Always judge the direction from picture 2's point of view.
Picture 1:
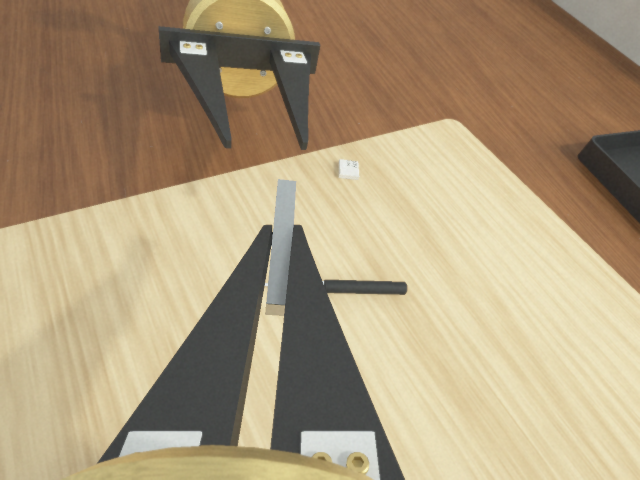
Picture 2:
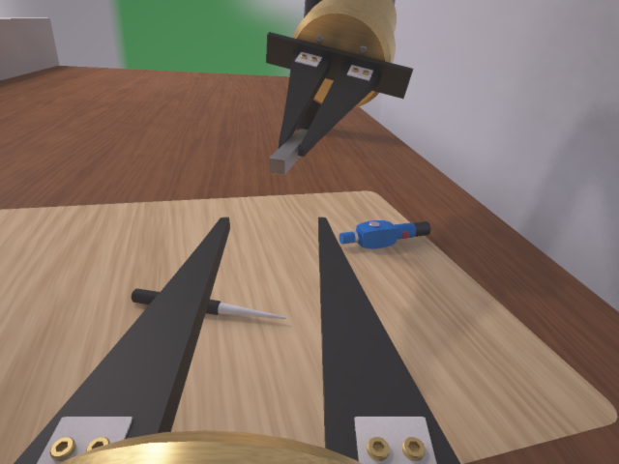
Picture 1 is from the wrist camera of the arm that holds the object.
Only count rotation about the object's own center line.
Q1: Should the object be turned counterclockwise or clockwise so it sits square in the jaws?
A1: Clockwise
